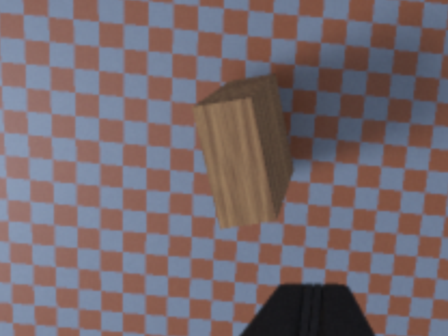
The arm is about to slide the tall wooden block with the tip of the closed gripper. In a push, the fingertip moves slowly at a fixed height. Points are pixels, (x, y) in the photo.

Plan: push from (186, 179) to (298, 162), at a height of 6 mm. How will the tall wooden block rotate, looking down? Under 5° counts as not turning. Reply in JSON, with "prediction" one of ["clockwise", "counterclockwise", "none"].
{"prediction": "counterclockwise"}
